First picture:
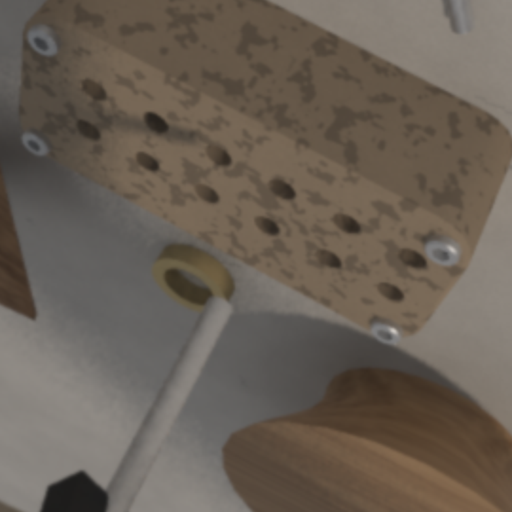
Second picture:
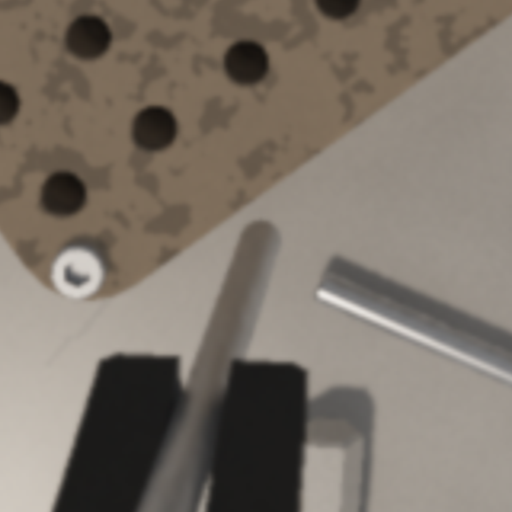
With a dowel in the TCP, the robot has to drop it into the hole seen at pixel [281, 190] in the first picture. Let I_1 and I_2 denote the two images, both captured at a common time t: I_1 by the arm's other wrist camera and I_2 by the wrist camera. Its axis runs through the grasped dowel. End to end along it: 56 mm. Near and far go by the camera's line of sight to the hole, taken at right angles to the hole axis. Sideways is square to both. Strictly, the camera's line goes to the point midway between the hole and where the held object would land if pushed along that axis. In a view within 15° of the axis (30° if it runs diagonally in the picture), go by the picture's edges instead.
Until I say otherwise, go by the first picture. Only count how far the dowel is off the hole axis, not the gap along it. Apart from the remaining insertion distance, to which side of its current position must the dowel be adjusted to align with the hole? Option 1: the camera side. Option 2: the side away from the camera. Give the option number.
2

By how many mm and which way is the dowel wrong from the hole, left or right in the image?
0.7 mm right

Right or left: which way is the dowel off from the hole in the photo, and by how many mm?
Right, 0.7 mm

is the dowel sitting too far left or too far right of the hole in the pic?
too far right

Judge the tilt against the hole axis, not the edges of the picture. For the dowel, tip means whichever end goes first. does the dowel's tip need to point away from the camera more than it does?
no

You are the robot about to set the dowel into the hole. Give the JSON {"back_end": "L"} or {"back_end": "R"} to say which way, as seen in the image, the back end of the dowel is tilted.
{"back_end": "R"}

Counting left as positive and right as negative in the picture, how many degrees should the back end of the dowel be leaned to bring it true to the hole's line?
2°
